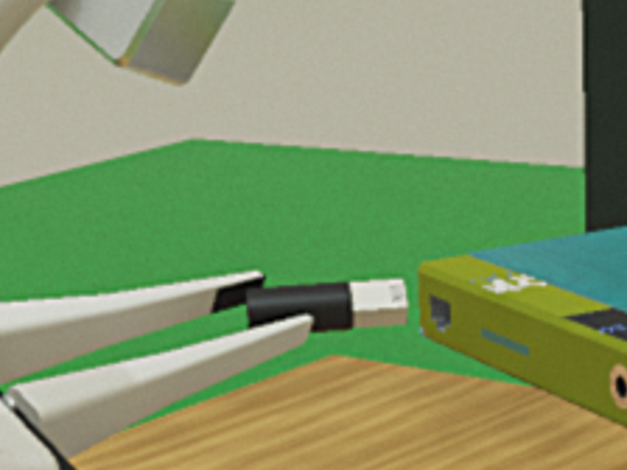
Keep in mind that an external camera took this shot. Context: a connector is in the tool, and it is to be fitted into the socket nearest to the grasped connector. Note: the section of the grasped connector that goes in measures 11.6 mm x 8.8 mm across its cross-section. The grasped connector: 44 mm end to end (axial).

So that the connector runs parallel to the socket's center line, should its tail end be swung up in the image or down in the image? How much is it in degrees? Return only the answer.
down, 6 degrees
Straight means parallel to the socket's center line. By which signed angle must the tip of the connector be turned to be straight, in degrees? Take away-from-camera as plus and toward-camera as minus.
+19°
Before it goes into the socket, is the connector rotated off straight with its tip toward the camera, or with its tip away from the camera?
It's rotated with its tip toward the camera.
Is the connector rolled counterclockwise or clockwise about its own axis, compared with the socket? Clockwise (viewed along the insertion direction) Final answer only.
clockwise
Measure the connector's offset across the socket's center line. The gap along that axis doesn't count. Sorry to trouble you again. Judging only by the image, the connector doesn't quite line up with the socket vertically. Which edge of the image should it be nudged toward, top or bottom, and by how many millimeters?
Bottom, 4.1 mm
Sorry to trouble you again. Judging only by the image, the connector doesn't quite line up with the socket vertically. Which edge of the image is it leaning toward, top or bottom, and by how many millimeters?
Top, 4.1 mm
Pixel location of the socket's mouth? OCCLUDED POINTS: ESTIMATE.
[440, 310]
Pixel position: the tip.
[405, 301]
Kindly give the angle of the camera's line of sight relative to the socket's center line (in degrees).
64 degrees
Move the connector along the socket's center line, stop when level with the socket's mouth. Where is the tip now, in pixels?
[437, 296]
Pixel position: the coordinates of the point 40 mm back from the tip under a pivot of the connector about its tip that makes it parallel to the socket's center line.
[273, 324]
